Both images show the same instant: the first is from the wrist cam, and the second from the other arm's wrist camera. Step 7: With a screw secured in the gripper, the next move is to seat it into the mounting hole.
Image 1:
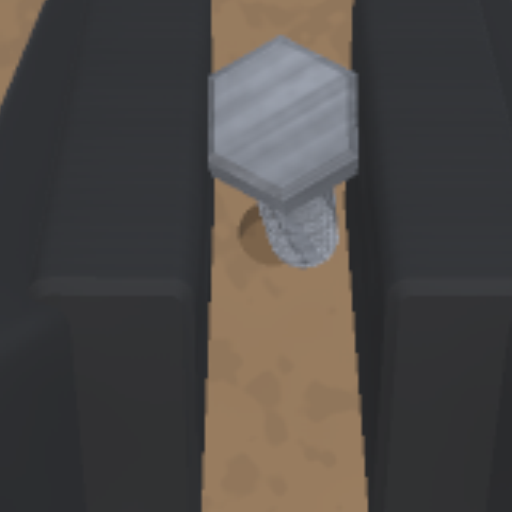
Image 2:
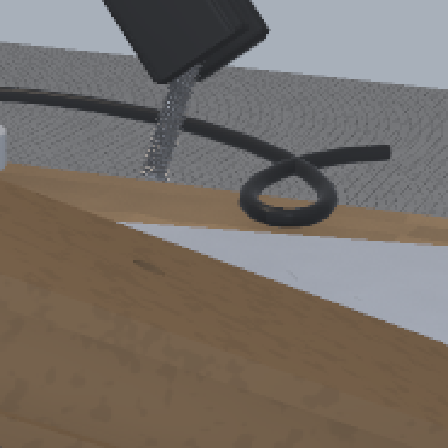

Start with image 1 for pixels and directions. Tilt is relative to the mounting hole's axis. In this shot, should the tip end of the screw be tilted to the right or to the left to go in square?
It should be tilted to the left.
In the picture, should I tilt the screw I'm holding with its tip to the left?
Yes
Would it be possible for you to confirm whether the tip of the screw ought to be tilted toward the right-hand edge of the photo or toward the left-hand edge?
It ought to be tilted toward the left-hand edge.
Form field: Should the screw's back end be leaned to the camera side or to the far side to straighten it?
The back end should be leaned 7.9° to the far side.
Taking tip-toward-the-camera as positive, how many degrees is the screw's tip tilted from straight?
-7.9 degrees
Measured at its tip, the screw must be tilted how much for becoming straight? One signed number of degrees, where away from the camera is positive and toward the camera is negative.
-7.9°
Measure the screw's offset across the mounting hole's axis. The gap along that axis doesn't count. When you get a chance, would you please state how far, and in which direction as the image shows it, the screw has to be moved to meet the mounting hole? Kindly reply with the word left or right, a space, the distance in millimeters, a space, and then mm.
left 2 mm
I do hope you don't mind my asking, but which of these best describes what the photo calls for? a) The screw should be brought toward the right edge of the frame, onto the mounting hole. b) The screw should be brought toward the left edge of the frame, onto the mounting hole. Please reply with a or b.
b
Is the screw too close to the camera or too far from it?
Too close
